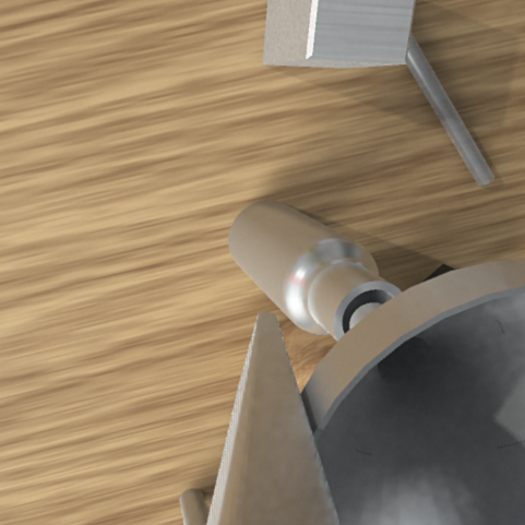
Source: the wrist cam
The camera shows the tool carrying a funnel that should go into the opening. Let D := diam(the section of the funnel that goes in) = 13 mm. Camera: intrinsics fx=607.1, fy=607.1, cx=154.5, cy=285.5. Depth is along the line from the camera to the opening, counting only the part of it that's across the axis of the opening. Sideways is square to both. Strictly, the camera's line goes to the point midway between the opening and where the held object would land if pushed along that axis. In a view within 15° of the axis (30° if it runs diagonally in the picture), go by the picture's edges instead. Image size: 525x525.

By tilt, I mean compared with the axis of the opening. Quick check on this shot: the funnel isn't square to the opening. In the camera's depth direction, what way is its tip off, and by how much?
Away from the camera, 9°

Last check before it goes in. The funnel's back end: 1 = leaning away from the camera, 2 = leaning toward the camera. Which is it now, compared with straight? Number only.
2

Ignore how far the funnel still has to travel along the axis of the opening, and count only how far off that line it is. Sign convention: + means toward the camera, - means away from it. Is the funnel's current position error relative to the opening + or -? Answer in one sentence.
The error is +.

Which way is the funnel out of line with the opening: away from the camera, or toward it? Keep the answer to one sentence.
It is out of line toward the camera.

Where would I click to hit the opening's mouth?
(371, 318)

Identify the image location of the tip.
(372, 323)

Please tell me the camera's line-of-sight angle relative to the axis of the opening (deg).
34°

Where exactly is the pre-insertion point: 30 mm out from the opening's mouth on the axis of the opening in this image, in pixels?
(443, 373)

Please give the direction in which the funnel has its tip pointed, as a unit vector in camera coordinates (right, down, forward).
[0.04, -0.28, 0.96]

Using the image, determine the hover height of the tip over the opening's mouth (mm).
4 mm

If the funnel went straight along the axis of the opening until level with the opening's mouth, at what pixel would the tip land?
(363, 316)

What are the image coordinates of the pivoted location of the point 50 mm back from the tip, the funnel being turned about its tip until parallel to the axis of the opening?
(521, 439)
